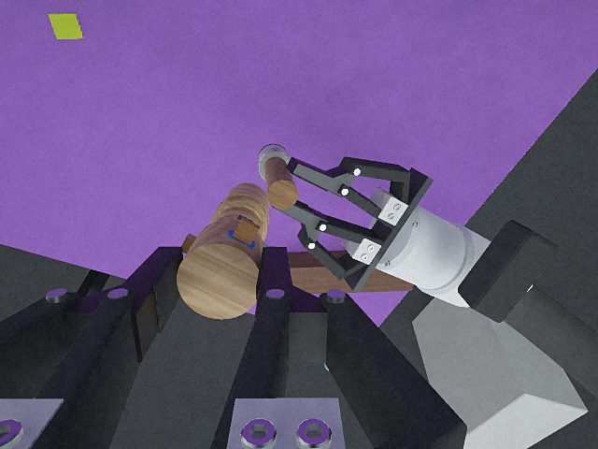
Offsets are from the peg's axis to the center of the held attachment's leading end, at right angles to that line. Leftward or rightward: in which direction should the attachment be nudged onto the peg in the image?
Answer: Rightward
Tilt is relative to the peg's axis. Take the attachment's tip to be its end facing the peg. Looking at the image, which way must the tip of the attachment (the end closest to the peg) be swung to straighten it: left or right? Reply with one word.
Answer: left
